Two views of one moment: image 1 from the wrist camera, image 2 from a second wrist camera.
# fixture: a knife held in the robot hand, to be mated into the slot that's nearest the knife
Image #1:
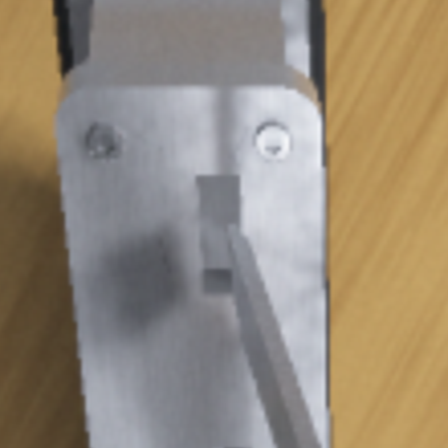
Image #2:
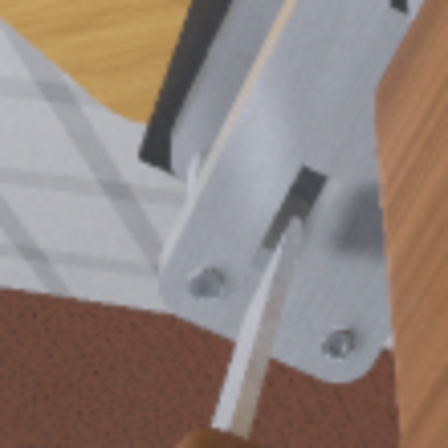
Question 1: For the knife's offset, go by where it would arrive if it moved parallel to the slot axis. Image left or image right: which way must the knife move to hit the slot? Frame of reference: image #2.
Image right
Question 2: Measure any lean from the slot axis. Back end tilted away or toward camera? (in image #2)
toward
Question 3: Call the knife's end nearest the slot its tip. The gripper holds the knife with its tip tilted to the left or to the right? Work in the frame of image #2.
The tip is tilted to the right.
